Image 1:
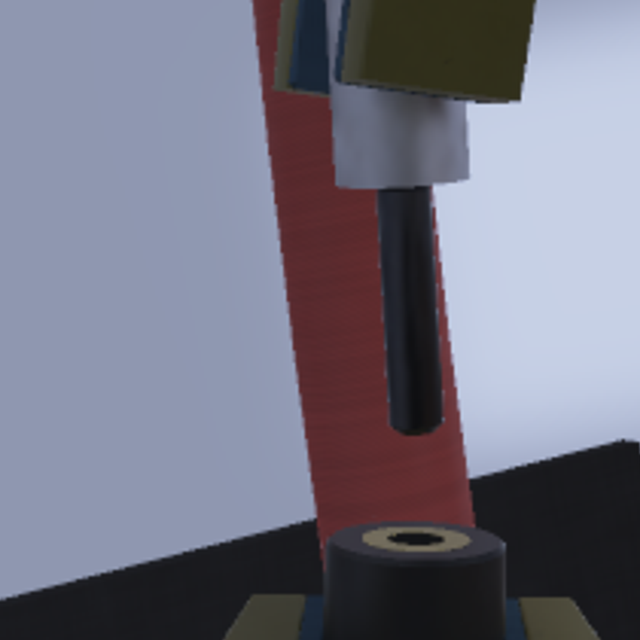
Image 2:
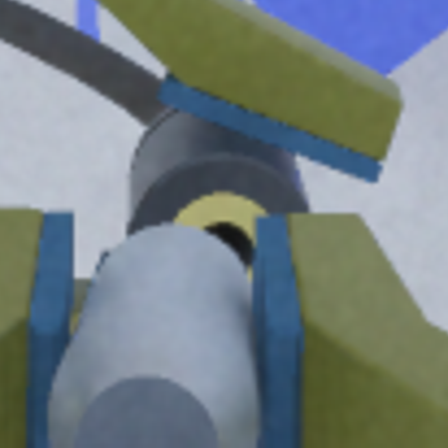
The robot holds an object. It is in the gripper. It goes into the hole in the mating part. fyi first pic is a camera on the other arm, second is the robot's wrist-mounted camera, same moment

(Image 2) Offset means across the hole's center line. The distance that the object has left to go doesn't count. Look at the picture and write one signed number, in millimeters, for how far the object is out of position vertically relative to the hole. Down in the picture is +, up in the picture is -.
-1.3 mm
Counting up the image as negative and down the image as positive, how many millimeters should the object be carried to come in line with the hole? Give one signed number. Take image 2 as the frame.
+1.3 mm
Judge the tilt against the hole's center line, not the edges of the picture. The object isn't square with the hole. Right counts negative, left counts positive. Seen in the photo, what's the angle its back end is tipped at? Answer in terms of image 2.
2°
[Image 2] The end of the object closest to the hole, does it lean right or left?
It leans right.
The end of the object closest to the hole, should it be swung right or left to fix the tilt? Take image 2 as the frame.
It should be swung left.
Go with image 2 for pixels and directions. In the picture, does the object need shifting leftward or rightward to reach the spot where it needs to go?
It needs shifting rightward.
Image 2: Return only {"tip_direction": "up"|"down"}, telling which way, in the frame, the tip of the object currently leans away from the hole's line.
{"tip_direction": "down"}
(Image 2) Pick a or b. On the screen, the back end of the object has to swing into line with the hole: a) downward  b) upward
a
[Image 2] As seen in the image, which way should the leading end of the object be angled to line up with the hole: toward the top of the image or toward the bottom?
top
